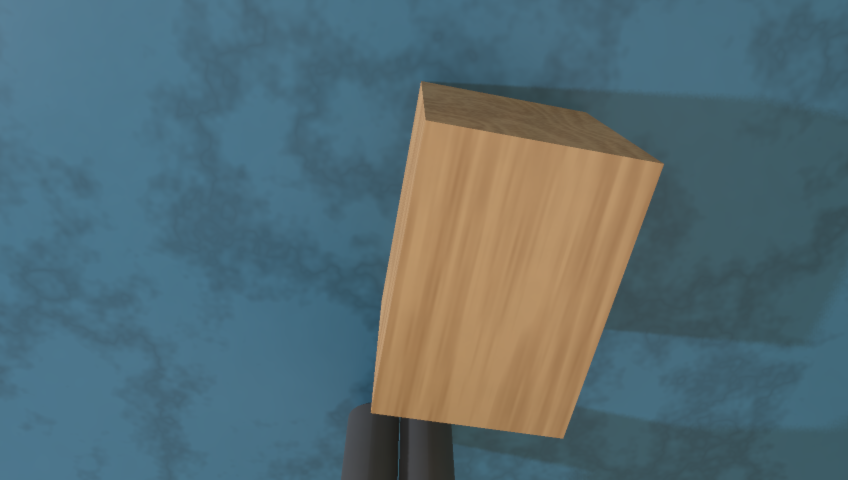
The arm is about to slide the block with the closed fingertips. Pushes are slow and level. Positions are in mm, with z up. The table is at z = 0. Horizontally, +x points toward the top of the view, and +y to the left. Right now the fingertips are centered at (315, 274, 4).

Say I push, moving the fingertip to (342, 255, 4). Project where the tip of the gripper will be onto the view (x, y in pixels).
(496, 311)

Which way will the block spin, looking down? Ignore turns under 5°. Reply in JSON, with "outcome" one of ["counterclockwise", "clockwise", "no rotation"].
{"outcome": "counterclockwise"}
